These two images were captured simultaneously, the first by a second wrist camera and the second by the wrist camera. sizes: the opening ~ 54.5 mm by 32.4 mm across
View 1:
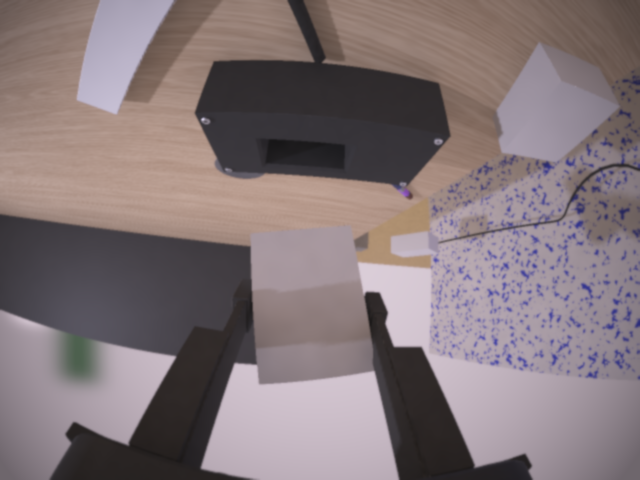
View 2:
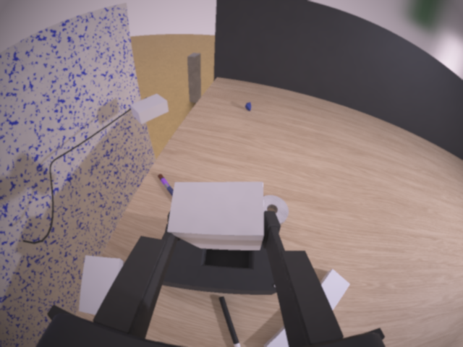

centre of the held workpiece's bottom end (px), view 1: [301, 242]
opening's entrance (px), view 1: [305, 156]
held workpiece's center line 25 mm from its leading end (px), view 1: [305, 283]
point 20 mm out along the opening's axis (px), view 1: [302, 185]
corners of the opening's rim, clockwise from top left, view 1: [259, 140], [353, 147], [344, 171], [264, 166]
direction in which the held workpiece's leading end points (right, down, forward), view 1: [-0.12, -0.89, 0.44]
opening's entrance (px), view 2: [228, 253]
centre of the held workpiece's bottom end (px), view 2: [230, 232]
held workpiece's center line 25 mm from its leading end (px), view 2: [226, 226]
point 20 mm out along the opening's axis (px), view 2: [229, 247]
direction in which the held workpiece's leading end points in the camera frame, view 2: [0.11, 0.46, 0.88]
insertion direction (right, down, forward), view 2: [-0.06, 0.65, 0.76]
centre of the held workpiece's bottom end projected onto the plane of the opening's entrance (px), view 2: [227, 251]
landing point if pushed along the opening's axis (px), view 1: [307, 158]
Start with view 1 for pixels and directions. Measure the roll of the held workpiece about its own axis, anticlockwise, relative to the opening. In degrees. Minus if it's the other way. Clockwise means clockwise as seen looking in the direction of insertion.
0
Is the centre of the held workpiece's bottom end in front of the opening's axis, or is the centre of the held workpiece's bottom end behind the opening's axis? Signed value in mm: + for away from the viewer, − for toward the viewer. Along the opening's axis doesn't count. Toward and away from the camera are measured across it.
+2
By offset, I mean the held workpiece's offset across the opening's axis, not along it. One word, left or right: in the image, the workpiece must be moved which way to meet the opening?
left
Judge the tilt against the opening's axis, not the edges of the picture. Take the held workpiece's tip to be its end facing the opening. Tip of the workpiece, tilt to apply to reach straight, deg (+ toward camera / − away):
14°
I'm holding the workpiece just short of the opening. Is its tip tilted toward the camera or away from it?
Away from the camera.
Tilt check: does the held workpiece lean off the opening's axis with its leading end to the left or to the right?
left
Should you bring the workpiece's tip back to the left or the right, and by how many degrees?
The right, 9°
